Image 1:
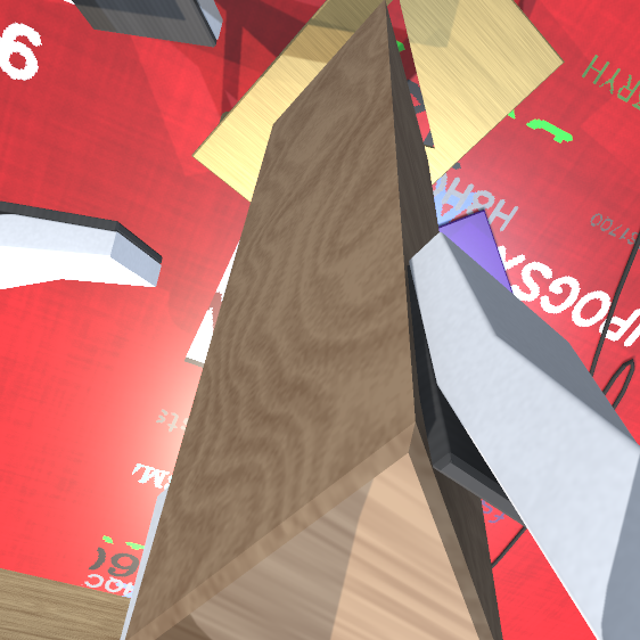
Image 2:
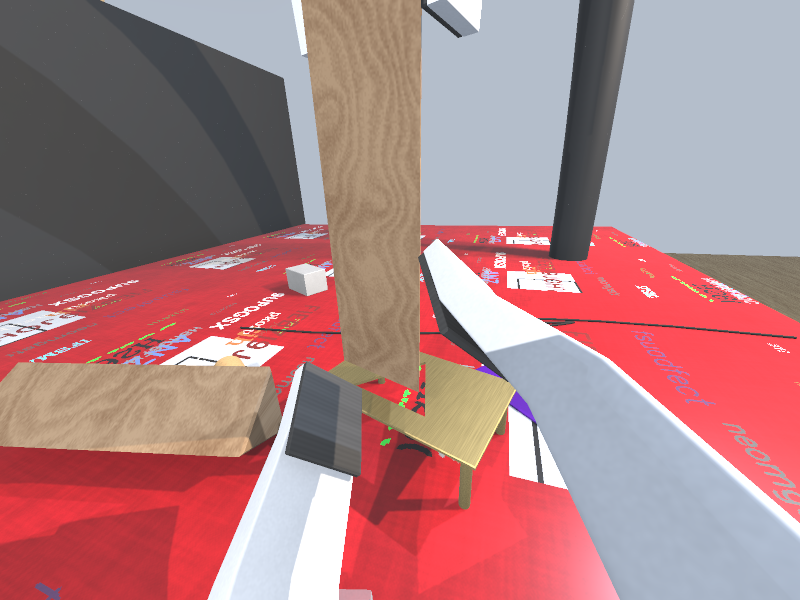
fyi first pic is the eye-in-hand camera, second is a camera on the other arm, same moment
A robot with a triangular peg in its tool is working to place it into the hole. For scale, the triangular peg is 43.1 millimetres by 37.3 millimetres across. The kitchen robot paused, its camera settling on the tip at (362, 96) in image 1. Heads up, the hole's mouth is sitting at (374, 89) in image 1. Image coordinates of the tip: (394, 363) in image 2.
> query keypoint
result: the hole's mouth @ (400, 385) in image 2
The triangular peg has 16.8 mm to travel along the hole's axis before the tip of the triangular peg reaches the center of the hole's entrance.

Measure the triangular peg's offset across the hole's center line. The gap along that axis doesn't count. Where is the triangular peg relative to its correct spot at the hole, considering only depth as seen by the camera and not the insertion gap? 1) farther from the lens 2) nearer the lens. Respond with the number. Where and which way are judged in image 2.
2
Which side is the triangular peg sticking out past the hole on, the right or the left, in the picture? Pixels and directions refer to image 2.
left
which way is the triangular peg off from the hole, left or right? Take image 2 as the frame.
left
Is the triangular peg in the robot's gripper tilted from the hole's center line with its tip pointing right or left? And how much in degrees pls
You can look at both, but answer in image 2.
Left, 0.8°
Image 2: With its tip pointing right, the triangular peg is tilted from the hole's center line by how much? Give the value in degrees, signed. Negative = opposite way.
-0.8
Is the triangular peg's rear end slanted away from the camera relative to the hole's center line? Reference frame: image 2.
No
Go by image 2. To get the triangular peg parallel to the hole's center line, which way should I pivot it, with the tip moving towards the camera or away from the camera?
Towards
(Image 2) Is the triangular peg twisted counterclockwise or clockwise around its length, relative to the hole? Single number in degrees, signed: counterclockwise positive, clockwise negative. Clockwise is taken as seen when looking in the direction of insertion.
1.0
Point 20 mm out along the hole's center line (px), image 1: (378, 113)
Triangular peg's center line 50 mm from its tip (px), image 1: (360, 176)
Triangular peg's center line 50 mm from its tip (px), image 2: (390, 266)
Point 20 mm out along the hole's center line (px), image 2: (399, 352)
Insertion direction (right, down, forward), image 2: [0.04, 0.93, 0.37]
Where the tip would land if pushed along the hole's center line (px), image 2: (395, 391)
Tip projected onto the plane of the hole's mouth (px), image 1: (359, 77)
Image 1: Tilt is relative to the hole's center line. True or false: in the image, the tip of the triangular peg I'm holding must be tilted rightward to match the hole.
False
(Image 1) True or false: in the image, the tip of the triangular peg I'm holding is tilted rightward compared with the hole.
True
